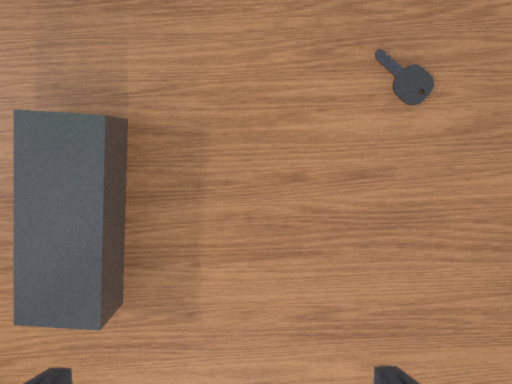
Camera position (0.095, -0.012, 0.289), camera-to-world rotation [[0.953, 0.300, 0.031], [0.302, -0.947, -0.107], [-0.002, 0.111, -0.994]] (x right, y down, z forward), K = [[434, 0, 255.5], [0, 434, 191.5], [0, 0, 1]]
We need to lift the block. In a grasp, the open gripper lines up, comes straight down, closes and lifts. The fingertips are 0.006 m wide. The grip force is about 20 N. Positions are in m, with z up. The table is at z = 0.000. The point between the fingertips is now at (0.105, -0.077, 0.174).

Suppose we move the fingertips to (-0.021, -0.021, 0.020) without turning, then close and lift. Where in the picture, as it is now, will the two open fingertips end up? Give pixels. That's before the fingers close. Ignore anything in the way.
(2, 99) and (139, 98)

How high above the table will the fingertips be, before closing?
0.020 m

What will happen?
The fingers miss it, and close on air.
